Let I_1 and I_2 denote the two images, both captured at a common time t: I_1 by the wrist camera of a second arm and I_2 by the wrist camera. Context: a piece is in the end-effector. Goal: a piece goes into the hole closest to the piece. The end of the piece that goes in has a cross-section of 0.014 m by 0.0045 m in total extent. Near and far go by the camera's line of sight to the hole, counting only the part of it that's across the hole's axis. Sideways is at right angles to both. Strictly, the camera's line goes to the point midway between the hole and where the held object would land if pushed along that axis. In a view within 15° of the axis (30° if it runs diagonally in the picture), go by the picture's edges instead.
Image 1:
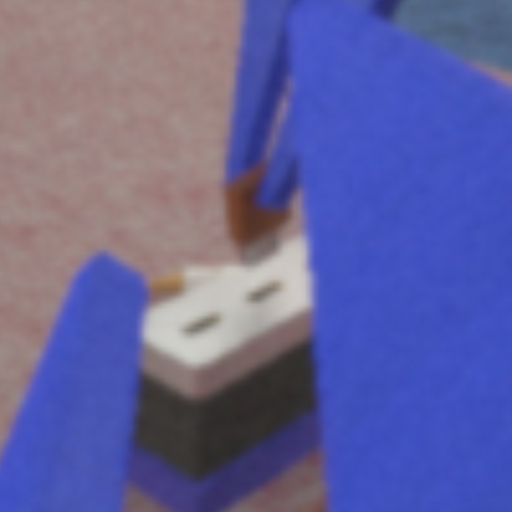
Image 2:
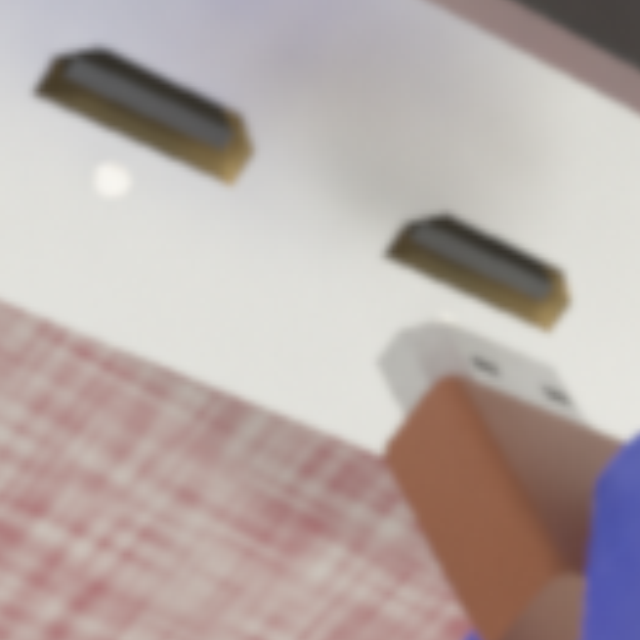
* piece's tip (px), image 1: (263, 257)
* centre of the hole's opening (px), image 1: (265, 291)
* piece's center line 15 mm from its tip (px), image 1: (258, 212)
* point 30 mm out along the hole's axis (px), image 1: (266, 196)
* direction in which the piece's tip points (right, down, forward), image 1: [0.13, 0.89, 0.45]
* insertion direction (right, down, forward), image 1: [0.02, 0.93, 0.38]
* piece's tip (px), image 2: (476, 366)
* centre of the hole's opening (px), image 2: (486, 269)
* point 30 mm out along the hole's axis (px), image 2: (623, 542)
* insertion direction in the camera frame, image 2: [-0.26, -0.61, 0.74]
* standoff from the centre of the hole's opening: 9.4 mm
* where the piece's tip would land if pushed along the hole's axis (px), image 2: (440, 289)
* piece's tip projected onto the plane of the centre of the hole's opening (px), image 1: (262, 286)
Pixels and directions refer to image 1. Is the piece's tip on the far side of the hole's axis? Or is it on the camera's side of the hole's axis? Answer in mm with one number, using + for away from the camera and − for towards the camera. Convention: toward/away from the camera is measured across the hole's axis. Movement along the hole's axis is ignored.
3.3
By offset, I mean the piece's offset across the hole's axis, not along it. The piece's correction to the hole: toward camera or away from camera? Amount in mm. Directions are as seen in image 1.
Toward camera, 3.3 mm.
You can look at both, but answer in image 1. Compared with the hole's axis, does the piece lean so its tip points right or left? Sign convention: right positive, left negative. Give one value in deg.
5
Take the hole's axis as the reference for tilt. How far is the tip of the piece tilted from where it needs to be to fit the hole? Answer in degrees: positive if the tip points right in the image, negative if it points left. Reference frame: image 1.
+5°
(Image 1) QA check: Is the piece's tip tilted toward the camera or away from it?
The tip is tilted 5° away from the camera.
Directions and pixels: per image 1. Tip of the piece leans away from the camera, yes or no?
Yes
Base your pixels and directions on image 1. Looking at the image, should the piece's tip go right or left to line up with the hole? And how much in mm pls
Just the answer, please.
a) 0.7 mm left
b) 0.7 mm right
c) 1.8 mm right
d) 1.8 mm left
b
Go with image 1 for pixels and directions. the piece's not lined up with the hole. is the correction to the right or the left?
to the right
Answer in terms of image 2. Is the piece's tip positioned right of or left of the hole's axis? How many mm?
3.4 mm left
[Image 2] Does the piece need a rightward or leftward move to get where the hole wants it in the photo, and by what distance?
Rightward, 3.4 mm
